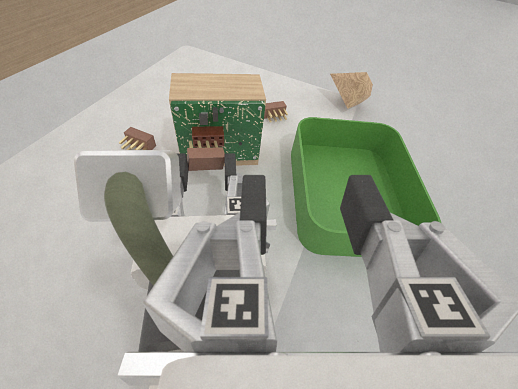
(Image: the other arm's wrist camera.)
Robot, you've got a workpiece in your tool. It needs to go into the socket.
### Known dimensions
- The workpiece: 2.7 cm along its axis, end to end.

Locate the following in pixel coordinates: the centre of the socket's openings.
(208, 141)
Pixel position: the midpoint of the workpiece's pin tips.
(202, 144)
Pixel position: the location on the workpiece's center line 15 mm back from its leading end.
(205, 155)
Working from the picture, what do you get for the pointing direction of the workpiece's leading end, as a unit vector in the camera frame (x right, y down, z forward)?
[-0.28, -0.78, 0.56]
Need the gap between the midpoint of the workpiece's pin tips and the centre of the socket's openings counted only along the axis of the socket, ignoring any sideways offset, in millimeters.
3.8 mm
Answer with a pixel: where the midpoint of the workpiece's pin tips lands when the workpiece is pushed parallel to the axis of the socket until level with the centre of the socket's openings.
(202, 142)
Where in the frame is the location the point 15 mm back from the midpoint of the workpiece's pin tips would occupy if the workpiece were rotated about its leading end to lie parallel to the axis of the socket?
(202, 155)
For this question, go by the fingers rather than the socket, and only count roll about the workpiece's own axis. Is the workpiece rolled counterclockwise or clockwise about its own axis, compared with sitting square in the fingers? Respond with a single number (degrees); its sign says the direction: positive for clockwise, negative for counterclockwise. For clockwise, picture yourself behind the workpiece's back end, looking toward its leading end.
8.5
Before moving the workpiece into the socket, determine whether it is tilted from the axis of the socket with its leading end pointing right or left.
Left
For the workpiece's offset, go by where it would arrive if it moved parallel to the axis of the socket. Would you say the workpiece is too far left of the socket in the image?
Yes
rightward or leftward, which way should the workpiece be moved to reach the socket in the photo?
rightward
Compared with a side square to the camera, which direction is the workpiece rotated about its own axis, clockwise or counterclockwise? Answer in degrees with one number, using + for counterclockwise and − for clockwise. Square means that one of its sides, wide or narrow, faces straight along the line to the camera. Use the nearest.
-13.8
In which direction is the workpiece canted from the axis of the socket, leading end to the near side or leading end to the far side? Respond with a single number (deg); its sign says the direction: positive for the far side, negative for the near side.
0.0
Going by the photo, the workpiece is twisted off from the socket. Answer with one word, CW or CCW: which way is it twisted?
CW
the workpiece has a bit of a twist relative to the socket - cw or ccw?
cw
